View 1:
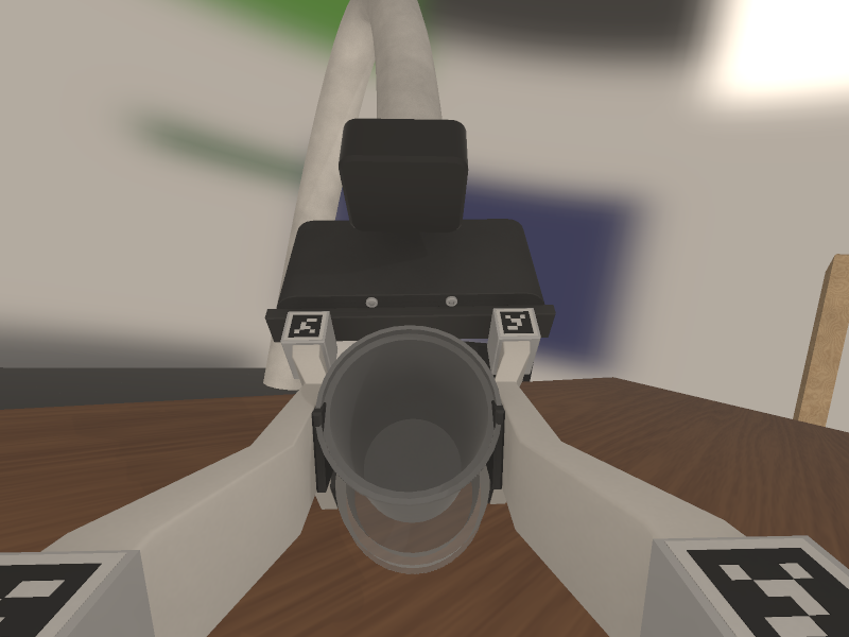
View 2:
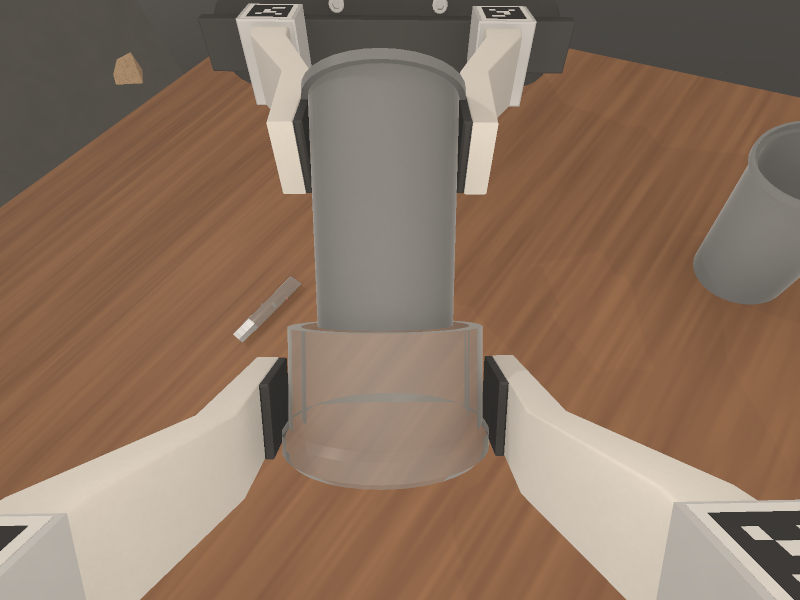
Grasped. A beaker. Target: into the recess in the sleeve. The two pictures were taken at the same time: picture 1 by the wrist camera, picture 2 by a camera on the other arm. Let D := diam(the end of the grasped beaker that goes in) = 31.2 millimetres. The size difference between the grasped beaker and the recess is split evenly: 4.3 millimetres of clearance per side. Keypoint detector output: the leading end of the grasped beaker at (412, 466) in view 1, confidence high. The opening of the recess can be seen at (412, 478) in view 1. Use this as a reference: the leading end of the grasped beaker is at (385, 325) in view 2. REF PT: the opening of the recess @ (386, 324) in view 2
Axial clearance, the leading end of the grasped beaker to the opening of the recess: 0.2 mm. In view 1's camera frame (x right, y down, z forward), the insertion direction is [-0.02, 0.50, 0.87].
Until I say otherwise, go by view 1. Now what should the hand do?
Shift the beaker 3.3 mm toward the bottom of the picture. Then push it straight in.
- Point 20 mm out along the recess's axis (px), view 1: (411, 462)
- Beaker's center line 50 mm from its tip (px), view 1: (409, 411)
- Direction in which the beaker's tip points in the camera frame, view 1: [-0.02, 0.50, 0.87]
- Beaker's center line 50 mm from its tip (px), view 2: (384, 108)
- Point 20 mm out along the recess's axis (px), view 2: (385, 241)
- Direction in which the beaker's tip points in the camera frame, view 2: [0.01, 1.00, 0.03]
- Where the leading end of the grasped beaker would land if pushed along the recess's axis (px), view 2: (385, 325)
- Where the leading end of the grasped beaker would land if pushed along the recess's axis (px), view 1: (412, 466)
